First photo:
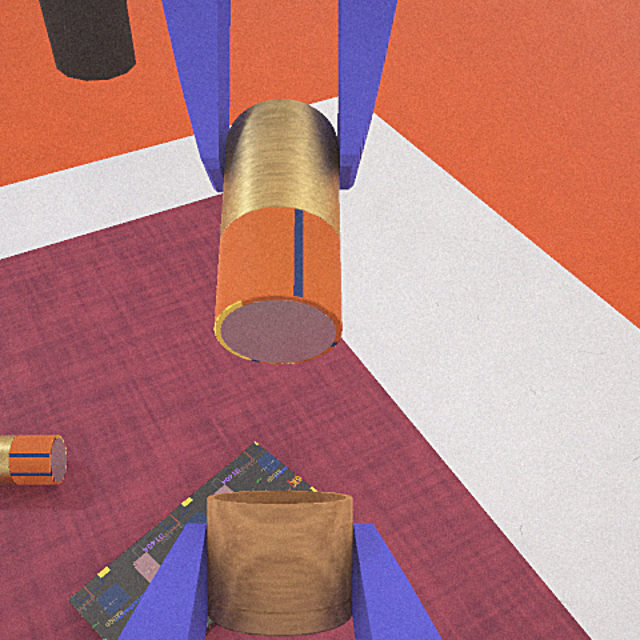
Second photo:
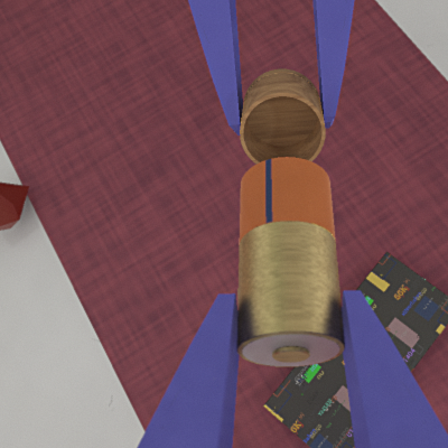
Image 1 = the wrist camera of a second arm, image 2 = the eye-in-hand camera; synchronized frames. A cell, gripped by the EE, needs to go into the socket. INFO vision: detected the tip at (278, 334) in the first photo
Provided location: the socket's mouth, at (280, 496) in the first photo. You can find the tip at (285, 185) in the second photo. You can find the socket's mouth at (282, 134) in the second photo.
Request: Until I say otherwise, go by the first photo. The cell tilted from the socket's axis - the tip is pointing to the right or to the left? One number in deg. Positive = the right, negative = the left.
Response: -1
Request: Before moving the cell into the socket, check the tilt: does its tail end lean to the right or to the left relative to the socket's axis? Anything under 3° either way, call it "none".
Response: none
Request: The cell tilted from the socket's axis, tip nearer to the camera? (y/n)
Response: Yes
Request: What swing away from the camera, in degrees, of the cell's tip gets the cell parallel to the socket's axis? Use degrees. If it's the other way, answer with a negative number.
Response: 22
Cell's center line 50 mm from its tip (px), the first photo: (282, 148)
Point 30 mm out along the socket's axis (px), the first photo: (280, 348)
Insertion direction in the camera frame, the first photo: [0.00, 1.00, 0.02]
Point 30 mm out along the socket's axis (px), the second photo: (283, 178)
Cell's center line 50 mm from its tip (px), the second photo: (290, 351)
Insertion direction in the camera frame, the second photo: [-0.01, -0.61, 0.79]
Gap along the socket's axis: 32.9 mm
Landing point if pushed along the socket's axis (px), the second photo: (283, 136)
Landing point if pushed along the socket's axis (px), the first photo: (278, 496)
